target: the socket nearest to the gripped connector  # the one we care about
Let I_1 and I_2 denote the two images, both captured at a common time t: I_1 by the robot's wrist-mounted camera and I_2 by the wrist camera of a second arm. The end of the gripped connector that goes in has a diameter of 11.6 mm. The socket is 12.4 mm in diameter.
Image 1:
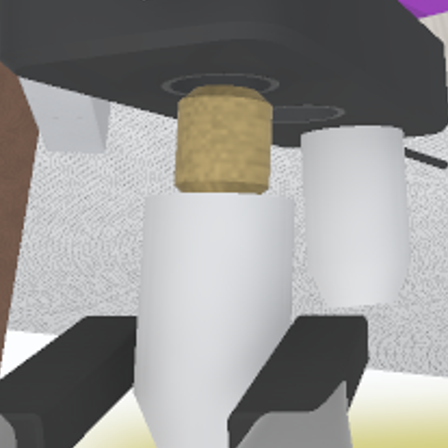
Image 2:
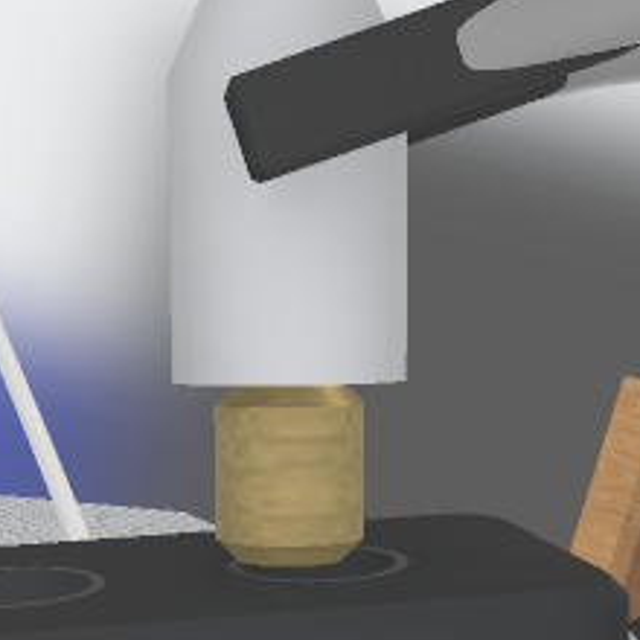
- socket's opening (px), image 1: [221, 85]
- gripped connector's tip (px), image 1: [226, 92]
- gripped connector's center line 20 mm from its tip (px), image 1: [219, 247]
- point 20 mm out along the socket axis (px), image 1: [227, 243]
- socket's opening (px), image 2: [317, 563]
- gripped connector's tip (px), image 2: [289, 559]
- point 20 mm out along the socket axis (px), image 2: [311, 308]
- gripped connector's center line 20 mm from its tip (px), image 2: [288, 302]
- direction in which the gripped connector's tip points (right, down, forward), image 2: [0.01, 0.99, 0.14]
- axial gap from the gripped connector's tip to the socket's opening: 0.4 mm
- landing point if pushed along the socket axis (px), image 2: [290, 564]
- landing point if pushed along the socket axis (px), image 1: [226, 89]
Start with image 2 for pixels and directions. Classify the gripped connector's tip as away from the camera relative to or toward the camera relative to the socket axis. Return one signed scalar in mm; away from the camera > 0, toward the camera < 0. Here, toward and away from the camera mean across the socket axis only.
-0.1
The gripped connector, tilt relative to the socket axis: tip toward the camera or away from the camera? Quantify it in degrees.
4° toward
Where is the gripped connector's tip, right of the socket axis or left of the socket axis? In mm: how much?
2.2 mm left
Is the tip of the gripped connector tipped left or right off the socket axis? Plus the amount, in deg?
1° left
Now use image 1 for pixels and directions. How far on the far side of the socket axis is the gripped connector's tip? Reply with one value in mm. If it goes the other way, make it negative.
2.1
